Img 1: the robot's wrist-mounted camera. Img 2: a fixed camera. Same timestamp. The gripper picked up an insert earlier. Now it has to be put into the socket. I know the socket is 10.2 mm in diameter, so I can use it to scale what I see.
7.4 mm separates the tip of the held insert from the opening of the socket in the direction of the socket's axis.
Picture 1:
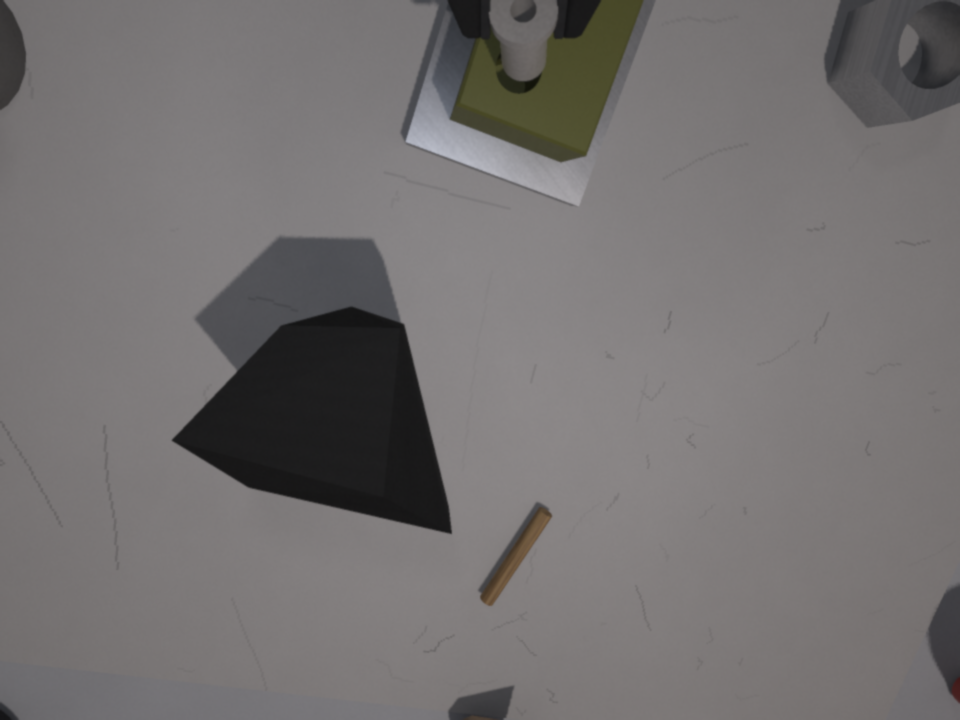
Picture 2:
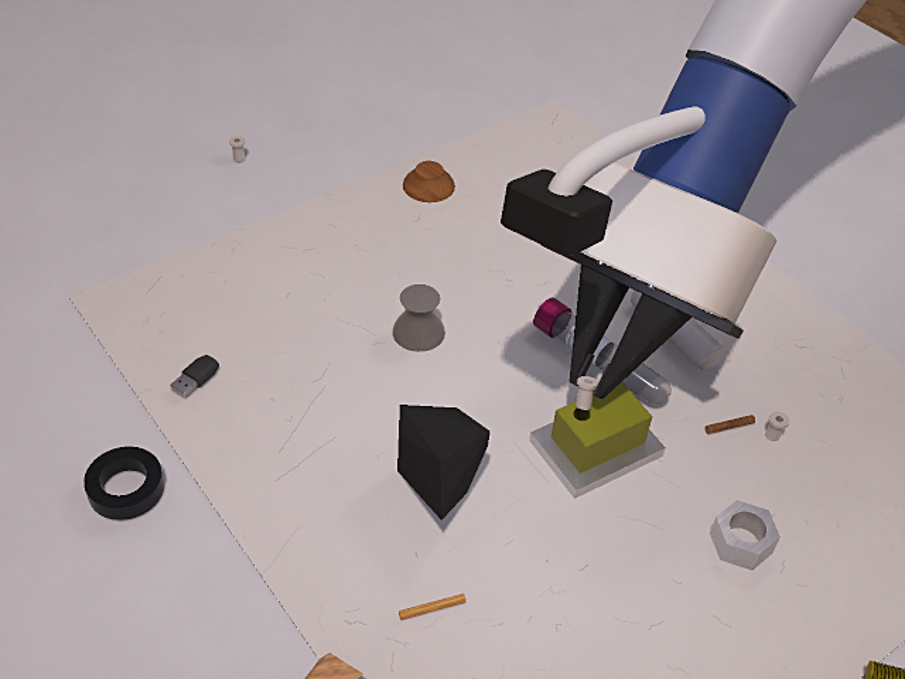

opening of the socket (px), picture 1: [519, 68]
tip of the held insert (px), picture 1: [523, 59]
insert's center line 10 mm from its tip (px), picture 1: [523, 31]
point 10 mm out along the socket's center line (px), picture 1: [527, 58]
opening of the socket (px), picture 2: [581, 414]
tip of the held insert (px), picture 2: [583, 405]
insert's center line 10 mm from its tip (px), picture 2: [586, 391]
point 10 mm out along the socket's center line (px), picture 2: [584, 403]
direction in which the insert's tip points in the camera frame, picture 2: [-0.10, 0.89, 0.45]
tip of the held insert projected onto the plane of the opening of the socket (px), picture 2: [581, 413]
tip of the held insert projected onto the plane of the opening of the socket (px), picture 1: [518, 66]
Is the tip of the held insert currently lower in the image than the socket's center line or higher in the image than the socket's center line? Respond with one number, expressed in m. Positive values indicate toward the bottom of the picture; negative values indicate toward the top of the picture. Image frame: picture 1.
-0.0003
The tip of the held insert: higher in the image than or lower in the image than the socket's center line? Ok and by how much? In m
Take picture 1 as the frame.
0.0003 m higher
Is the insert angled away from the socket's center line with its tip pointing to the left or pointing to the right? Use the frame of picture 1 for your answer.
right
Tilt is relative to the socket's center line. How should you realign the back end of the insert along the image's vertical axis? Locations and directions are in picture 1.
Tilt it down
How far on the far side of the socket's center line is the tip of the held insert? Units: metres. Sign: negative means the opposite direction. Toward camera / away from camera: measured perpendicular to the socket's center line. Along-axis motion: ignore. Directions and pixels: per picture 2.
+0.0004
